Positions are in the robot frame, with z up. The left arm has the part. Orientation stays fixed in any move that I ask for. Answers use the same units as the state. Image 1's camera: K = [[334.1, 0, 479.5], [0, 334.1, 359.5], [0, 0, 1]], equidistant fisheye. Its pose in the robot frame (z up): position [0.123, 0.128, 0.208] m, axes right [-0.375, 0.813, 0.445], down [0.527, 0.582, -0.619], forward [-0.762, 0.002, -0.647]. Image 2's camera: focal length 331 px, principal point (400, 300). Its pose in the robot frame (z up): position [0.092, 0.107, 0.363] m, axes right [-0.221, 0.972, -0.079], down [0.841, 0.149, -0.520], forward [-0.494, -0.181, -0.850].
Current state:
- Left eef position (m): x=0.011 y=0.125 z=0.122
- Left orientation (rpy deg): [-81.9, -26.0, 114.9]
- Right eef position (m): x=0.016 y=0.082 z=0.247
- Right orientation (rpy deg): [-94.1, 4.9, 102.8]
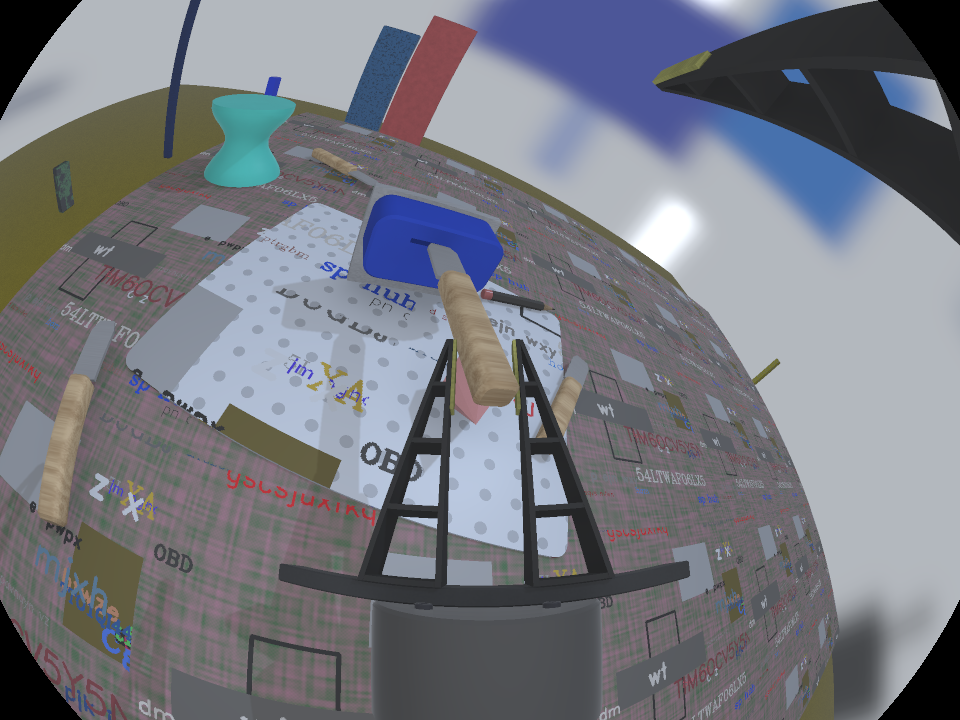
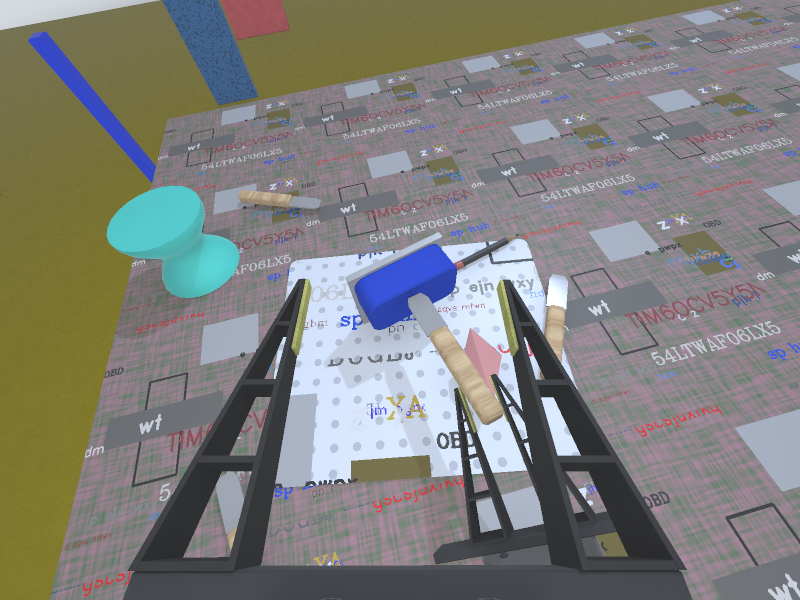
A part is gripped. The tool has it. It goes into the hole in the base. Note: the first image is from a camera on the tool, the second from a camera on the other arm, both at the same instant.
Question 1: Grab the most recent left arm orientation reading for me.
[-81.9, -26.0, 114.9]
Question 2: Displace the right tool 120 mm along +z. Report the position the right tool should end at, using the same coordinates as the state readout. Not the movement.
x=0.016 y=0.082 z=0.367
